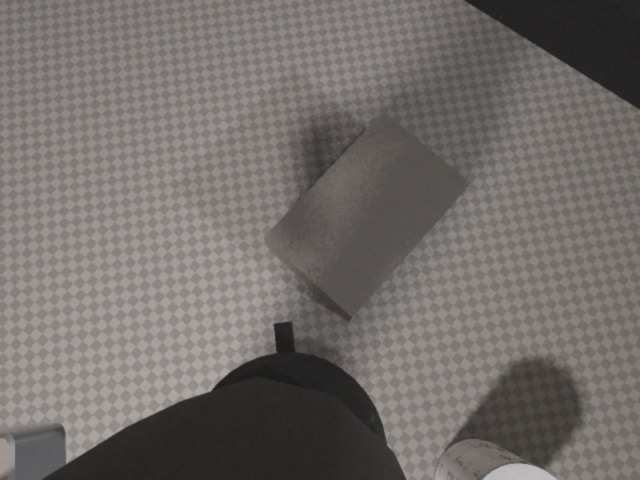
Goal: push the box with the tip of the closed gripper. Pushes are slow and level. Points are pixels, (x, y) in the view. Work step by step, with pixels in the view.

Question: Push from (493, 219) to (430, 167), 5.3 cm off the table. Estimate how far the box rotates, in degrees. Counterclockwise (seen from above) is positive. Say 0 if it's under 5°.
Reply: Center of mass: (365, 218)
Looking along the push, its line passes 7.0 cm right of the center of mass.
Pushing on the right turns it counterclockwise.
Answer: 20
